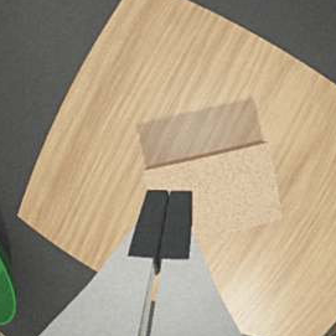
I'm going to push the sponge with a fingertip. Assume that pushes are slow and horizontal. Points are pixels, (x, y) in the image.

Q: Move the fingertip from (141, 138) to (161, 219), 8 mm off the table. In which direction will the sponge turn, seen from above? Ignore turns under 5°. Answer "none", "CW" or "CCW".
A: CCW
